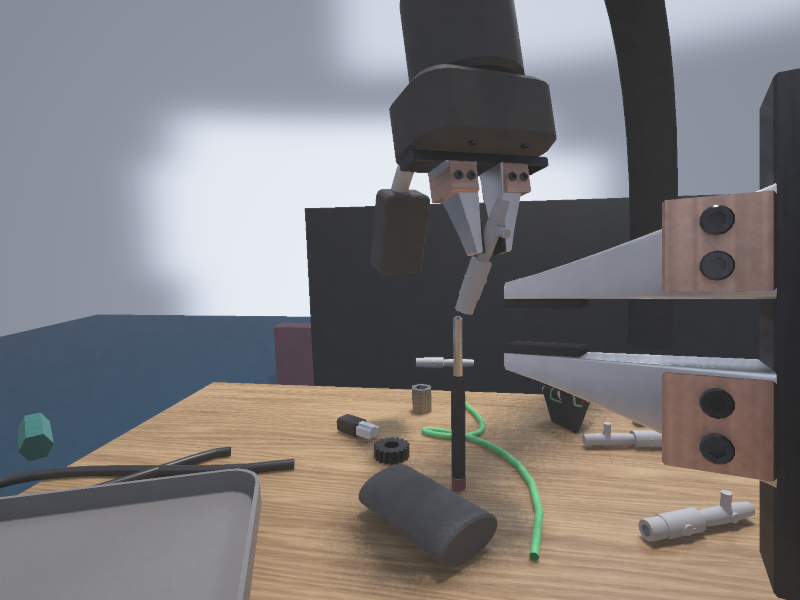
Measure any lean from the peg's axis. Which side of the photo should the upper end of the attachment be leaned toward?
The left.
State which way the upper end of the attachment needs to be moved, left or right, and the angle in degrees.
Left, 19 degrees
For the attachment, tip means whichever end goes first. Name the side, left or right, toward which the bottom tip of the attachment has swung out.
left
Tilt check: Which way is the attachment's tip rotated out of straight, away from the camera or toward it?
The tip is rotated 5° away from the camera.
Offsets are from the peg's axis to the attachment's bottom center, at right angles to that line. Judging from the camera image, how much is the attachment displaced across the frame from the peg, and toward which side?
3.6 mm toward the right
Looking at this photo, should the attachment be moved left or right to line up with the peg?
It should be moved left.
